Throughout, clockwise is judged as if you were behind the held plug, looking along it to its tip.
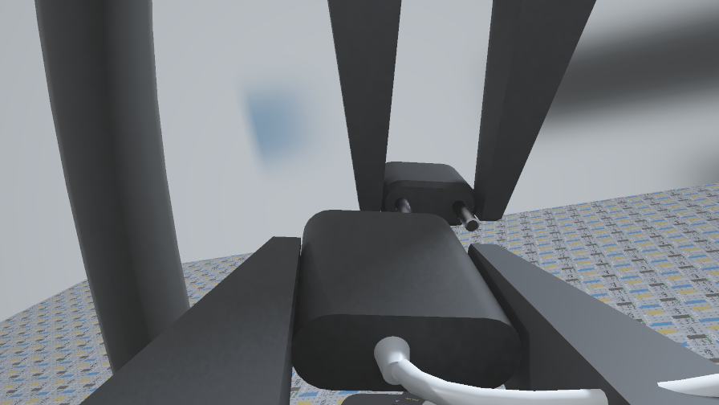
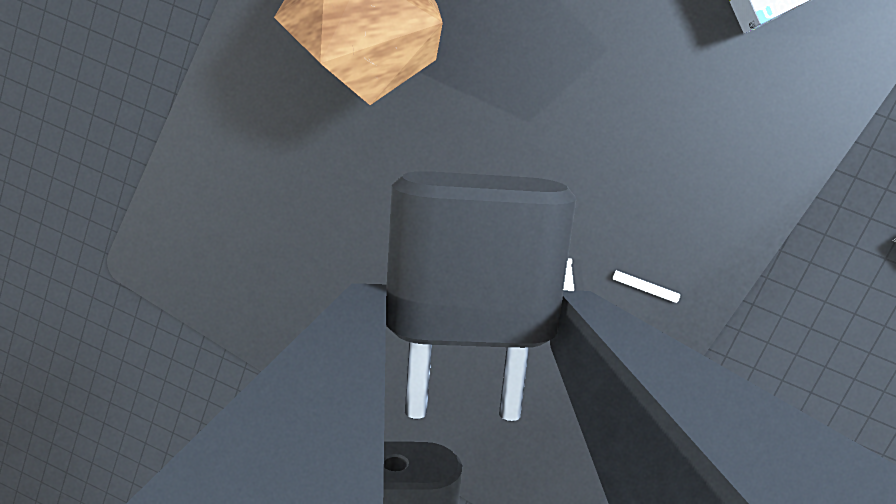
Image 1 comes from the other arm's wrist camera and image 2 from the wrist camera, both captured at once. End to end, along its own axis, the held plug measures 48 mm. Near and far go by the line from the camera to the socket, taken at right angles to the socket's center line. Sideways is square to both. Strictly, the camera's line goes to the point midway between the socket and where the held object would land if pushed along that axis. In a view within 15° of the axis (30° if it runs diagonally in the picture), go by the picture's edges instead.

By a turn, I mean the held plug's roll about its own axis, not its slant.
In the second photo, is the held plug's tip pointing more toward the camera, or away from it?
Away
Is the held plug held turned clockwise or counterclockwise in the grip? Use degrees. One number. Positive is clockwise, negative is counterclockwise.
0
